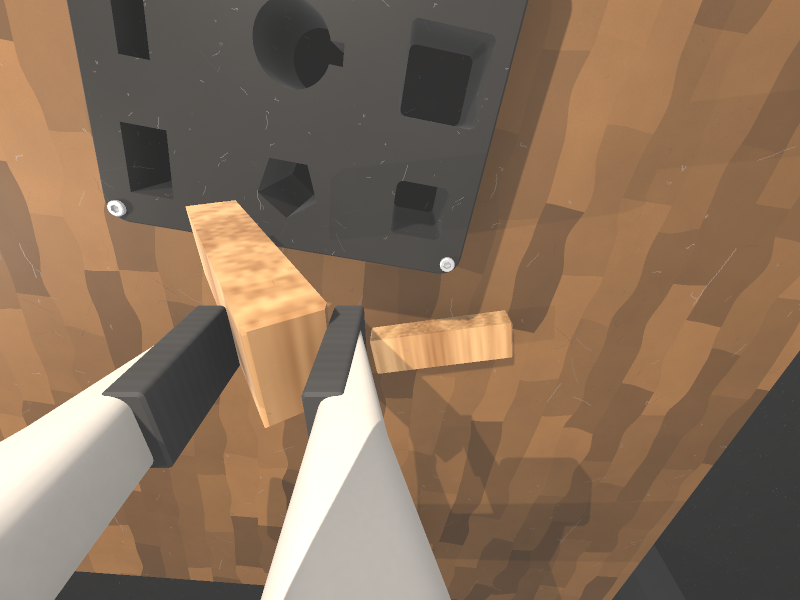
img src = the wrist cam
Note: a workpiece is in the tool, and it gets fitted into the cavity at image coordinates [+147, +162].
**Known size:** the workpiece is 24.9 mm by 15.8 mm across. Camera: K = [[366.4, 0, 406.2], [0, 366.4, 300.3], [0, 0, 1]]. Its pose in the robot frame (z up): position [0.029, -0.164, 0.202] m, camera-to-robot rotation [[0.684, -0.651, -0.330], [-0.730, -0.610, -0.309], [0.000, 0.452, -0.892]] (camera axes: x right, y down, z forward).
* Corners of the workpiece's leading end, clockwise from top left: (188, 207), (232, 202), (246, 261), (206, 269)
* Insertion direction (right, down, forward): [0.00, -0.45, 0.89]
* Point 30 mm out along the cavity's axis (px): (87, 173)
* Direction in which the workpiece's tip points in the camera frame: [-0.54, -0.43, 0.72]
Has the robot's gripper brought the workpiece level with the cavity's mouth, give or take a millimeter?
No
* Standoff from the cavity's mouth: 19.9 mm
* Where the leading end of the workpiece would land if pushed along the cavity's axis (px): (241, 222)
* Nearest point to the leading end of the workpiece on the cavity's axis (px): (110, 169)
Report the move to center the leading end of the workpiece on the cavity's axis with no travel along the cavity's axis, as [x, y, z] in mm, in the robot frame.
[-4.2, 38.7, 0.0]
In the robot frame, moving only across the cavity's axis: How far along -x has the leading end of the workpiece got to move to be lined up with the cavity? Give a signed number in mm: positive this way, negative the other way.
4.2
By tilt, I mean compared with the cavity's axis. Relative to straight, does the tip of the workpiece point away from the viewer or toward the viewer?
away
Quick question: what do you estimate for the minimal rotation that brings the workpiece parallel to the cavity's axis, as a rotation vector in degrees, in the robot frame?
[-26, -20, 0]
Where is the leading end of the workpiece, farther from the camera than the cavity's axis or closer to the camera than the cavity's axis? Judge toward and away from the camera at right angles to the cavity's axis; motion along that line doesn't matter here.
Closer
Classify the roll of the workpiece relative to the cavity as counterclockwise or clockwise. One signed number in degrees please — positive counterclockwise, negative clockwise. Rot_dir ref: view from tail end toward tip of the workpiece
10
